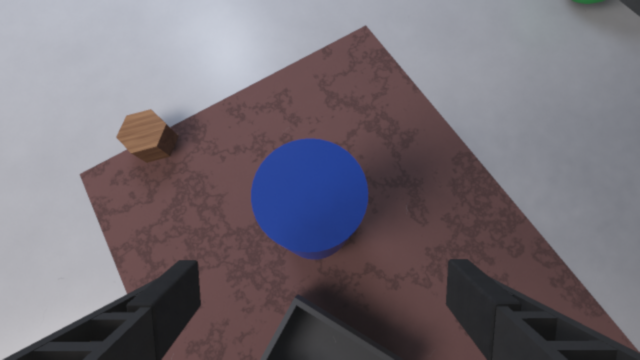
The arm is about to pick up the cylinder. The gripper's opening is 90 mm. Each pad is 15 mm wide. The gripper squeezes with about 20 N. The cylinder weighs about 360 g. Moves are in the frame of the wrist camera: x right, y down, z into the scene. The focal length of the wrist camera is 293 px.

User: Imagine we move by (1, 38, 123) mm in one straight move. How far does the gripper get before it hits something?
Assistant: All the way
